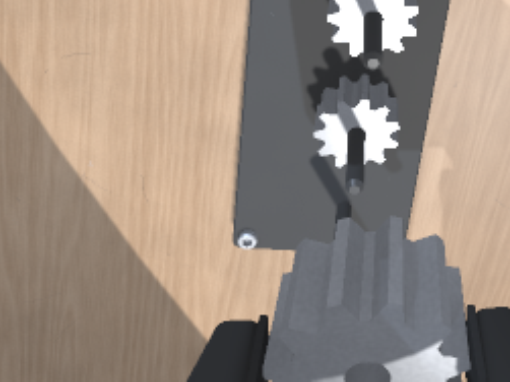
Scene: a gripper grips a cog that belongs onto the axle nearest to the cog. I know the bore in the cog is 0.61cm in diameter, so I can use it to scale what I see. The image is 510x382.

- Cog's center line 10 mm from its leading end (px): (368, 351)
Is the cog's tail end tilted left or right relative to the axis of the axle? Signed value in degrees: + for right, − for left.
-2.2
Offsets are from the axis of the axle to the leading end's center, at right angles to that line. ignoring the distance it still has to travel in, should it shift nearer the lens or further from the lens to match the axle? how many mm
further from the lens, 4.6 mm
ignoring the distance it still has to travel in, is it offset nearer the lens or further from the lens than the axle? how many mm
nearer the lens, 4.6 mm
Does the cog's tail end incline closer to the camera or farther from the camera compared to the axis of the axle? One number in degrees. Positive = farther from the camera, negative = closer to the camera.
0.1
